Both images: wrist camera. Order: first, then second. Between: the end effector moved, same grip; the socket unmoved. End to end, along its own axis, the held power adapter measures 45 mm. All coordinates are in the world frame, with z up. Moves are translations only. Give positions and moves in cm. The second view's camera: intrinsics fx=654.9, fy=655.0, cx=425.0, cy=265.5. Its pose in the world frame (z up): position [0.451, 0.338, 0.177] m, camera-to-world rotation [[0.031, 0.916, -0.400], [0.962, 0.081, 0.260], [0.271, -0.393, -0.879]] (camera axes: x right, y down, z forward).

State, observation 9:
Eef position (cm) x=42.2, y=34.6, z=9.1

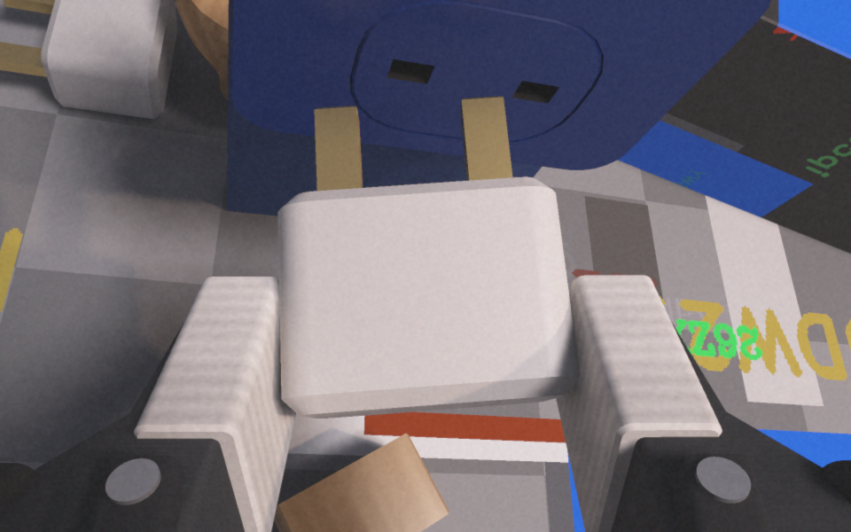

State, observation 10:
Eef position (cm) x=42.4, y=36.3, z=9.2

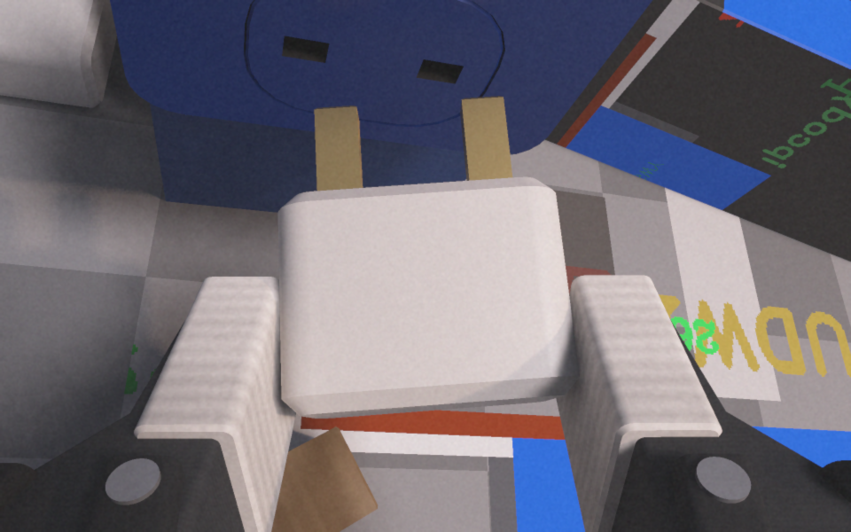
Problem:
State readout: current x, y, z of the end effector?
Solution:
x=42.4, y=36.3, z=9.2

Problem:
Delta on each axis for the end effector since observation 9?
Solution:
x=0.2, y=1.7, z=0.1
